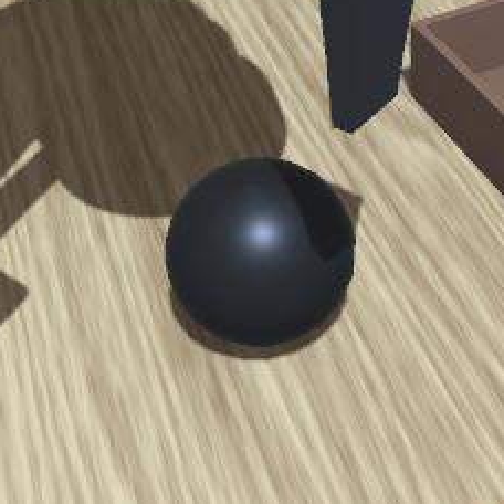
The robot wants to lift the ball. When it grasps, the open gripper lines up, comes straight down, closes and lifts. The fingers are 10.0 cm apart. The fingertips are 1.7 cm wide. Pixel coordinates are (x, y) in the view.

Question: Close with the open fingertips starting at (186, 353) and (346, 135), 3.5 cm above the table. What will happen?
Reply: It's held firmly, and lifts cleanly.
